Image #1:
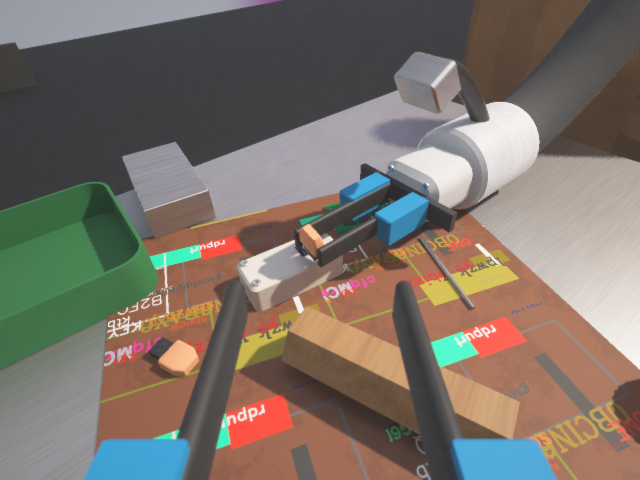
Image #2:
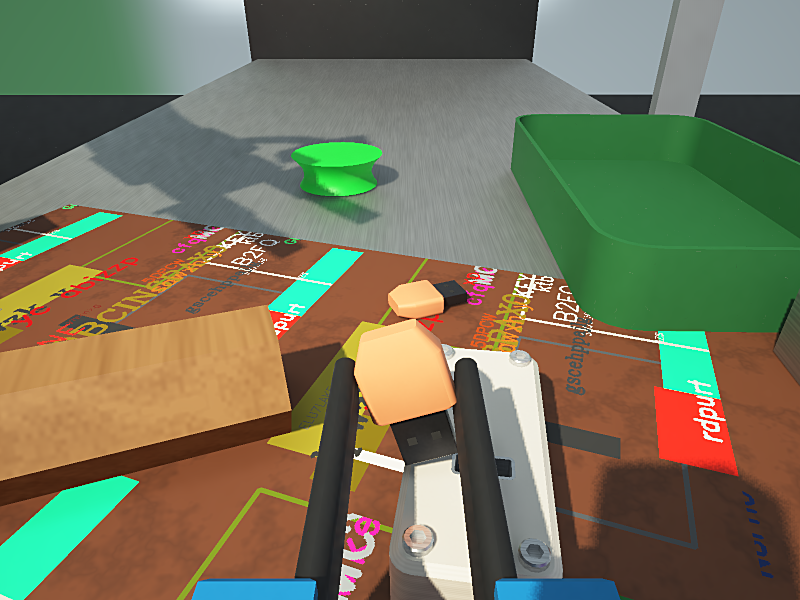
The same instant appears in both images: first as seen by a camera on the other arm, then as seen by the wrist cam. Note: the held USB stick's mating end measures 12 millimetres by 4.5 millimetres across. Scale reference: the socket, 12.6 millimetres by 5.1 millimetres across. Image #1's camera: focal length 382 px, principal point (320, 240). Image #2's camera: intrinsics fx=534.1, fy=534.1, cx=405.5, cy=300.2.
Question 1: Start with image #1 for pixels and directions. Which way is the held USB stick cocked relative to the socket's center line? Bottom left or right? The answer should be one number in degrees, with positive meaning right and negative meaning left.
-1
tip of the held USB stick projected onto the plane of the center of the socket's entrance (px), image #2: (431, 468)
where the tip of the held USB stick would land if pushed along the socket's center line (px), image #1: (312, 258)
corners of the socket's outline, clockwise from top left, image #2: (455, 454), (511, 460), (512, 477), (454, 471)

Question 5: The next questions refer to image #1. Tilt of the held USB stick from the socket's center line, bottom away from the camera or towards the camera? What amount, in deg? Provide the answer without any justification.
20° away
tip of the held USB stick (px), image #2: (431, 453)
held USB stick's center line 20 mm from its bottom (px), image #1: (311, 240)

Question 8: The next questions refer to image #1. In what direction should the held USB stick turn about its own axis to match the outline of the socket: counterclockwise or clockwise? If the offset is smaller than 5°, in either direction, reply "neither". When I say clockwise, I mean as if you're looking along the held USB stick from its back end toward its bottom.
clockwise
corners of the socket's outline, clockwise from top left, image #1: (294, 247), (300, 244), (308, 254), (302, 257)
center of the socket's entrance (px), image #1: (301, 250)
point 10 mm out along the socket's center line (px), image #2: (486, 432)
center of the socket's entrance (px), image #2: (483, 465)

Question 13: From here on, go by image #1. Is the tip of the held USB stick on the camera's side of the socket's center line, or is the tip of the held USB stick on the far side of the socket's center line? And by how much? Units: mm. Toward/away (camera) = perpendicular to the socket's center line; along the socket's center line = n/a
9.2 mm to the camera's side
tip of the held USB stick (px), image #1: (311, 253)

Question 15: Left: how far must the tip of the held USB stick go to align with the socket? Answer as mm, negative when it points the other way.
7.1
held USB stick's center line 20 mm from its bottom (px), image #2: (404, 375)
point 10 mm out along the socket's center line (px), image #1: (300, 240)

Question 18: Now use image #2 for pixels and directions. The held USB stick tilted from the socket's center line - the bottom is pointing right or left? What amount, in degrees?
19° right
